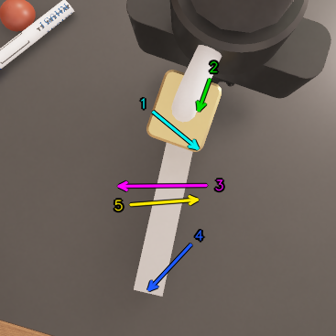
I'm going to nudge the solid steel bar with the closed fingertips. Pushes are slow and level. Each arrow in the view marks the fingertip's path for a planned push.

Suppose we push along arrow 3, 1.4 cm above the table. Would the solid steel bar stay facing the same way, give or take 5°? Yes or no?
No
